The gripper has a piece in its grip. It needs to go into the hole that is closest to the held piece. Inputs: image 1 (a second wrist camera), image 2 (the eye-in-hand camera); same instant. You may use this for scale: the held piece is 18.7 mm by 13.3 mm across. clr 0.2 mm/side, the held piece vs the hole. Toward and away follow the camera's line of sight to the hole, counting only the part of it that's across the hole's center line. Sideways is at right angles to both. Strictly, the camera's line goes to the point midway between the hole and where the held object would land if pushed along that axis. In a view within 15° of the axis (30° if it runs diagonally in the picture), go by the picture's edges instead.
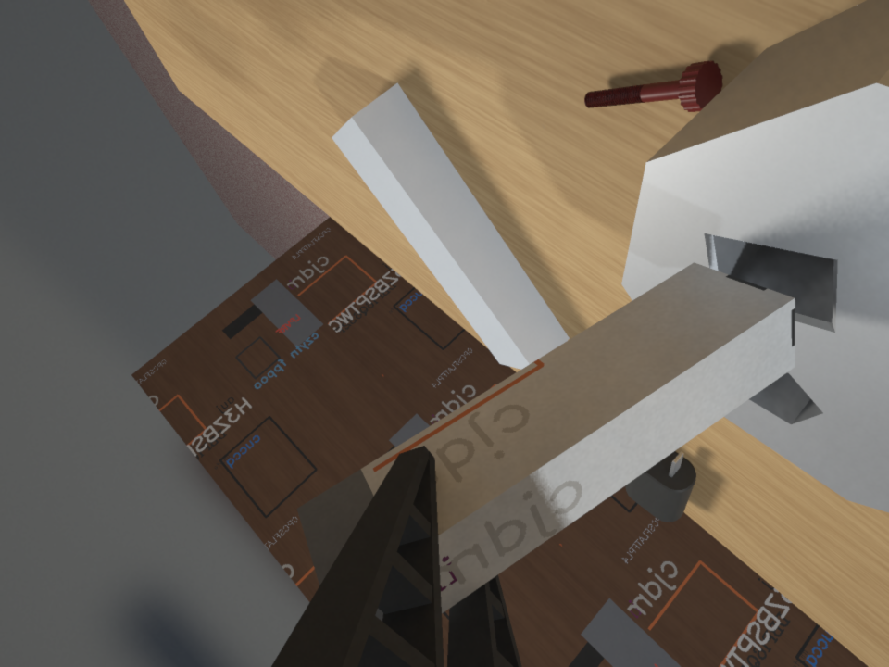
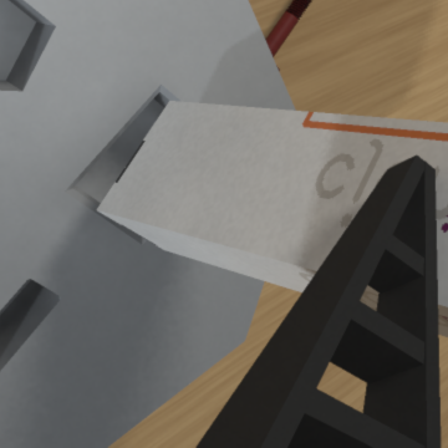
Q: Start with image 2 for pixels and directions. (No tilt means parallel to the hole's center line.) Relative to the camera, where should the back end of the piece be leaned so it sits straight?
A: Toward the camera
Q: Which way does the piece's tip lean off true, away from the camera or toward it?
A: Toward
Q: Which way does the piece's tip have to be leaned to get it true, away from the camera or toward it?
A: Away
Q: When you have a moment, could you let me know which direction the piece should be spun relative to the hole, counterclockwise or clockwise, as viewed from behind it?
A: Clockwise
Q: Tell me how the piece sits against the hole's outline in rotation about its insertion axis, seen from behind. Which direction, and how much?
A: Counterclockwise, 3.8 degrees
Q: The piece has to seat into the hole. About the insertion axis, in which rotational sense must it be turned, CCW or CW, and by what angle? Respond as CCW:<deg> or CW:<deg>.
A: CW:3.8
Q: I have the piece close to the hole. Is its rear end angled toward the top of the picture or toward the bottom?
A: Top
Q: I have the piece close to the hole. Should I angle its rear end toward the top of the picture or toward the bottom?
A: Bottom
